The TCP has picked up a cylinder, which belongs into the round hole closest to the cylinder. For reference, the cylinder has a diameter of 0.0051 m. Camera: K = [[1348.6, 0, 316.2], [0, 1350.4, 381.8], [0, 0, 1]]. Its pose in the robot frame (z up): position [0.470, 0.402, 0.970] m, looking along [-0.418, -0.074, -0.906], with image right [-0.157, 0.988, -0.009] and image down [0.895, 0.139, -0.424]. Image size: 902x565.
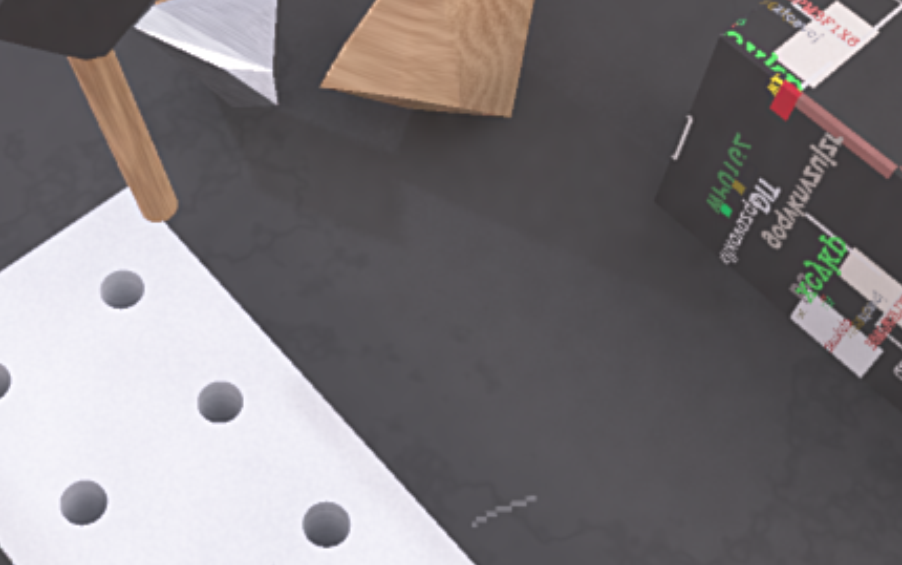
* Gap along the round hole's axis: 15 mm
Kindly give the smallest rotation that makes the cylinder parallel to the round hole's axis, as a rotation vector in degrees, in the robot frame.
[-9, 1, 0]
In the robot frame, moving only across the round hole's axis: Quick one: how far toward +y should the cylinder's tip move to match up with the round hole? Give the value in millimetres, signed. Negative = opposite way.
-6
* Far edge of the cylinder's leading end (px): (157, 198)
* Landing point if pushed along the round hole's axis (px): (172, 266)
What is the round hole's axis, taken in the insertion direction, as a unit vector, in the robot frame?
[0.00, 0.00, -1.00]
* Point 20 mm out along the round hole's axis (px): (100, 214)
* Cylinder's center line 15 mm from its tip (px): (129, 141)
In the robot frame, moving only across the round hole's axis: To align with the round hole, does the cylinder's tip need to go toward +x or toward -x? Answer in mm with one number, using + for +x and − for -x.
5
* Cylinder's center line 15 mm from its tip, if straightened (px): (146, 144)
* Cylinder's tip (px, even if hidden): (160, 209)
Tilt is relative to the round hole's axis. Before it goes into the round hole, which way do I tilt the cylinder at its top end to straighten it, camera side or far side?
Camera side
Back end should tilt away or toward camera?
toward
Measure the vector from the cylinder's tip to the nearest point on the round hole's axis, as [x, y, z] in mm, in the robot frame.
[4.8, -6.4, 0.0]
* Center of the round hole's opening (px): (122, 289)
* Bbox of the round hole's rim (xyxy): [99, 269, 144, 309]
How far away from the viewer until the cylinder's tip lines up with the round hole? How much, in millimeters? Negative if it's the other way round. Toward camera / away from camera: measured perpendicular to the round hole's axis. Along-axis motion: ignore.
-2
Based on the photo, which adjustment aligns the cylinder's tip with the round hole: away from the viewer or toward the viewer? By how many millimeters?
2 mm toward
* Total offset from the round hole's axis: 8 mm
